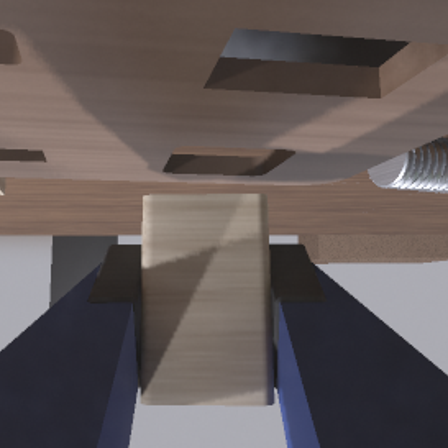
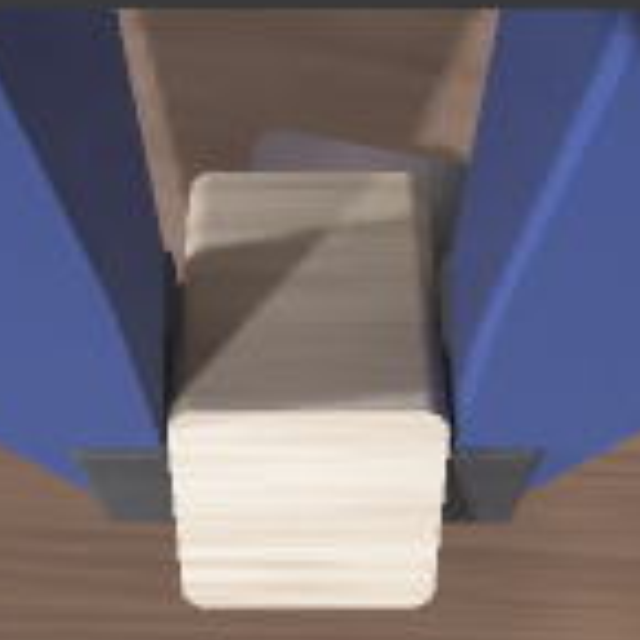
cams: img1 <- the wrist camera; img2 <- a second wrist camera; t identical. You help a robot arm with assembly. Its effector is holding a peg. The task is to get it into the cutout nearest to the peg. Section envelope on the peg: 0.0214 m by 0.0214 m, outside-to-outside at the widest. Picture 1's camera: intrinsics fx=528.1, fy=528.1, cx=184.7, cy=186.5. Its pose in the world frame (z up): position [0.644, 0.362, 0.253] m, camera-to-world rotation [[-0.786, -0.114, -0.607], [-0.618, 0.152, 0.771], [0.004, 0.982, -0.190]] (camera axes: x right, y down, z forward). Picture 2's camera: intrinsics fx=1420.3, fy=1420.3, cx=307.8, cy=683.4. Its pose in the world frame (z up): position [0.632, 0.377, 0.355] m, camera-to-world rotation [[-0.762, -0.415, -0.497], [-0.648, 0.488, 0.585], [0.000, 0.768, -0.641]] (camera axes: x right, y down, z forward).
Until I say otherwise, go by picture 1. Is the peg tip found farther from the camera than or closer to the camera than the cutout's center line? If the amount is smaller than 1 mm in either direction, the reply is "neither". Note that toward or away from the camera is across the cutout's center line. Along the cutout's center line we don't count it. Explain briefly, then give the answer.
Picture 1: tip at (204, 204), cutout at (224, 162)
Picture 2: tip at (308, 275), cutout at (347, 248)
Let g be the gap along the axis, d the offset away from picture 1's camera, and s the offset to the right in picture 1
s ≈ -3.9 mm
In picture 1 it looks 7.7 mm out along the axis: 0.97 g + 0.23 d = 7.7
In picture 2 it looks 2.3 mm out along the axis: 0.55 g + 0.84 d + 0.02 s = 2.3
Solving: g = 8.6 mm, d = -2.8 mm
=> closer
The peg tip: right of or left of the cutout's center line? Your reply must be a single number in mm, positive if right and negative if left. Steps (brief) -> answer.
Tip at (204, 204), cutout at (224, 162)
Gap along the axis ≈ 8.6 mm
Pushed straight in, it lands at (204, 159)
Its miss has a component of 20.2 px left
Scale that way ≈ 5.2 px/mm
Offset = 20.2 / 5.2 = 3.9 mm
=> -3.9
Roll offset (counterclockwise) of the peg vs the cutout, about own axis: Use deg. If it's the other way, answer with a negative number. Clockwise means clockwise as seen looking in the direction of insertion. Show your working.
Across its tip, its midline runs from (147, 204) to (262, 203)
Matched to the cutout, that would run from (147, 202) to (260, 205)
So it's rolled about 12° counterclockwise
=> 12
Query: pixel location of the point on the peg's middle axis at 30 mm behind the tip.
(206, 372)
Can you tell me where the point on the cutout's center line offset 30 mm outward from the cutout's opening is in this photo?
(227, 321)
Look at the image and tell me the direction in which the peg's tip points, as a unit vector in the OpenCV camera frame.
[0.00, -0.98, 0.19]
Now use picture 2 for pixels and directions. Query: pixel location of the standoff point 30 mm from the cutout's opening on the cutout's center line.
(353, 444)
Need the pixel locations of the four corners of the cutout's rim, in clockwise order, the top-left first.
(257, 125), (486, 169), (425, 355), (220, 320)
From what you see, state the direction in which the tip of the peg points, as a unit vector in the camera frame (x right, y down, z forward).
[0.00, -0.77, 0.64]
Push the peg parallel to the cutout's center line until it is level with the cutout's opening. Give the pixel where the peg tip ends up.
(308, 224)
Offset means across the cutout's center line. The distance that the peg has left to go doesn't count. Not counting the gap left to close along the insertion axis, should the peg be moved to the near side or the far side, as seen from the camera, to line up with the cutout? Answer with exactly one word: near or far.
far
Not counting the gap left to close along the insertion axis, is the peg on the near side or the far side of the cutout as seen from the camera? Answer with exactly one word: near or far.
near
